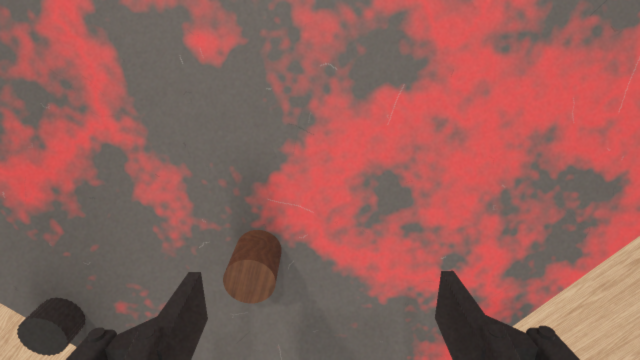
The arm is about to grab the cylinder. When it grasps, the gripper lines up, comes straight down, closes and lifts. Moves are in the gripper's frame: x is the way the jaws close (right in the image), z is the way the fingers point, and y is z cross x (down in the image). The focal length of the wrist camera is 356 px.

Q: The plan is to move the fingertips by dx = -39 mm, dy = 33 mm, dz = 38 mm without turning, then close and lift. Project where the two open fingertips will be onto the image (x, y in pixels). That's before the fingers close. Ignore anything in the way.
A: (161, 300) and (336, 299)

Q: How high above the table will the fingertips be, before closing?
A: 43 mm

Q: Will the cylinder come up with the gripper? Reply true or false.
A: false

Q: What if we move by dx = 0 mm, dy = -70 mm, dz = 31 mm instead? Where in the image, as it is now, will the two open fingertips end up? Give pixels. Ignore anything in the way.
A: (206, 111) and (433, 110)

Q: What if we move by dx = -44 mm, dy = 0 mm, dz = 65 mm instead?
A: (162, 222) and (326, 221)

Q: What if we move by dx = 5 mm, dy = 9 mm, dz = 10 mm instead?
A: (226, 297) and (440, 296)

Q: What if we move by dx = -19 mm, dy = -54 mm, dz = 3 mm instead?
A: (137, 168) and (398, 167)

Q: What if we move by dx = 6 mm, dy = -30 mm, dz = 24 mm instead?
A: (227, 204) and (442, 203)

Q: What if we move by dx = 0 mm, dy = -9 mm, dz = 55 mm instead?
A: (233, 215) and (408, 214)
